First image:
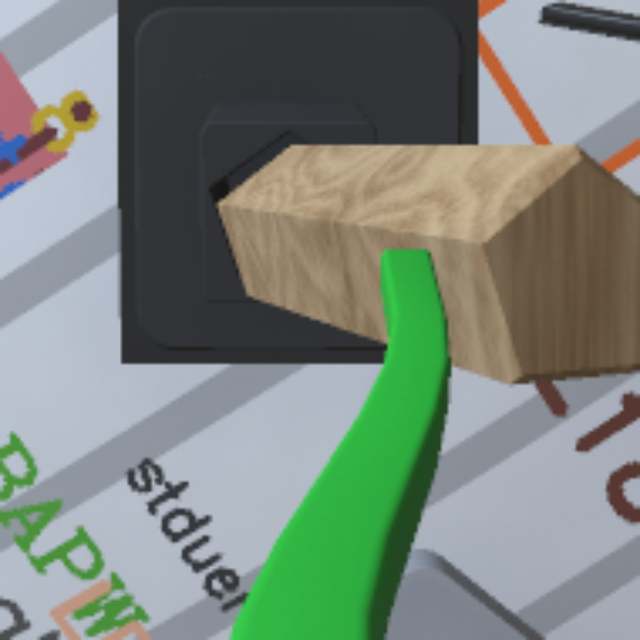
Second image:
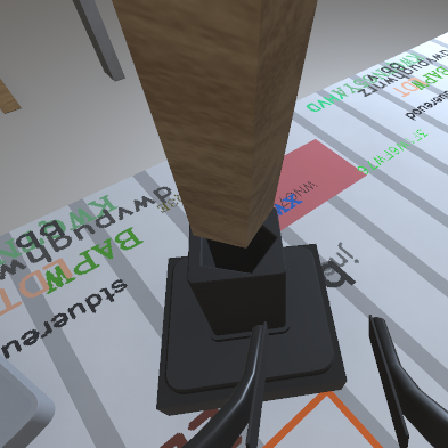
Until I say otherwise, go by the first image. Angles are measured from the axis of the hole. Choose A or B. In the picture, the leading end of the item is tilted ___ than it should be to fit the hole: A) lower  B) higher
A
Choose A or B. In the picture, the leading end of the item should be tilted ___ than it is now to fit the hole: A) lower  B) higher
B
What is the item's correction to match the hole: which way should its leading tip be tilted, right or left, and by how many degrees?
Right, 17 degrees
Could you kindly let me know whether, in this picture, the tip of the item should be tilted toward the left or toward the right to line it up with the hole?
The tip should be tilted toward the right.
